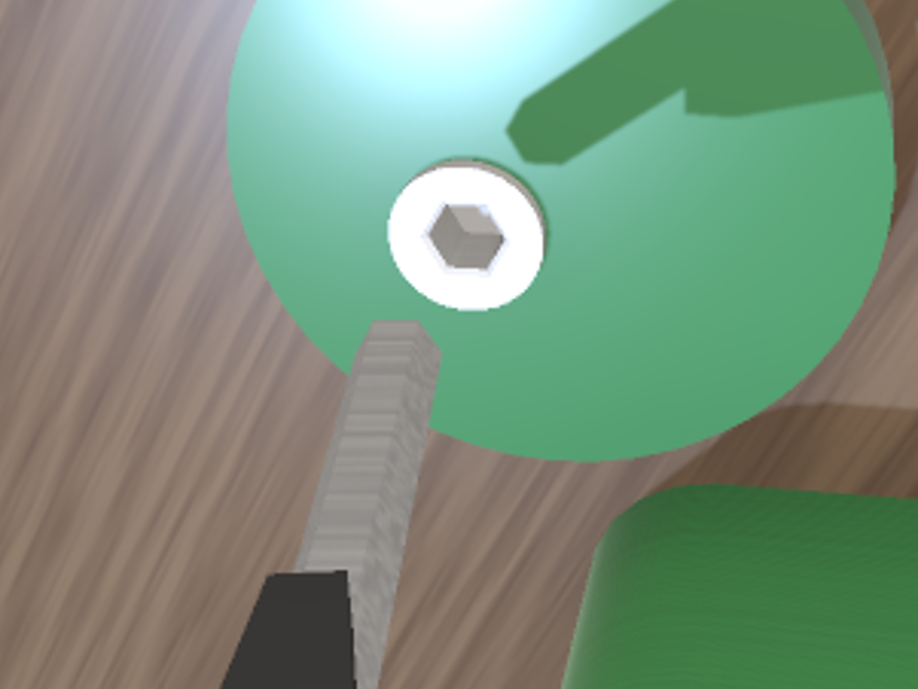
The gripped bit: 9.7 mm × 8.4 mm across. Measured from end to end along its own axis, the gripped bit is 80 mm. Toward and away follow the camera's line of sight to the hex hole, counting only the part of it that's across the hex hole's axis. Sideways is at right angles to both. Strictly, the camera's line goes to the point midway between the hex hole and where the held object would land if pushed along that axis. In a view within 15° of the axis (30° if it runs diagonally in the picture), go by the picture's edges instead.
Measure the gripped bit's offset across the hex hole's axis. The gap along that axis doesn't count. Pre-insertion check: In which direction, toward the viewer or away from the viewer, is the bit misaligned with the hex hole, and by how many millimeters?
Toward the viewer, 3.5 mm
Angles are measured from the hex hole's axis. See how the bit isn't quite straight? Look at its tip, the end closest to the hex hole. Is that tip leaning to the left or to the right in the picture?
Left
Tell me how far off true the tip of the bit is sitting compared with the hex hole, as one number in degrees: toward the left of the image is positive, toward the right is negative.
7°
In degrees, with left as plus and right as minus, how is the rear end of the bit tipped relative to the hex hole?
-7°
